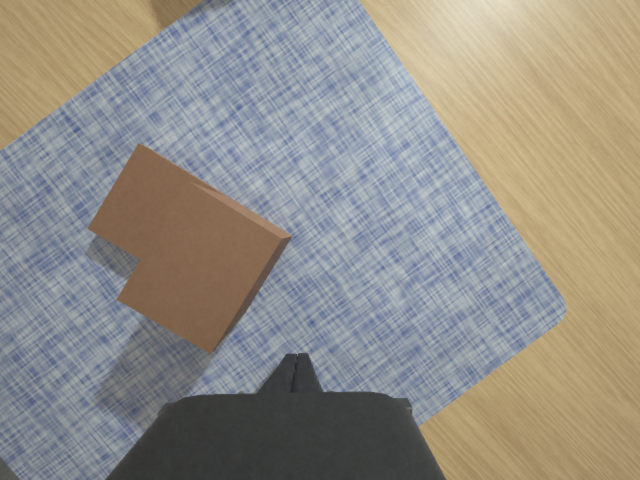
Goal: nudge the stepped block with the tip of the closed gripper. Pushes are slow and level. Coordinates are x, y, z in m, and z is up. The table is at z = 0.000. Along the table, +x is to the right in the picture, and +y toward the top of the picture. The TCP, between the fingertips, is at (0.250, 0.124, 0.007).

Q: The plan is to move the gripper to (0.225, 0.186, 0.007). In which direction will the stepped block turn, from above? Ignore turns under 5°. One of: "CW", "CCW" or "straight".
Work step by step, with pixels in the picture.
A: The push goes from (297, 355) to (257, 257).
In the picture, it goes mostly up.
The center of mass is at (208, 249). Projected to the push's height, it's at (219, 247).
The push's line passes right of the center of mass.
Pushing up, right of the center of mass, turns it counterclockwise.
Answer: CCW
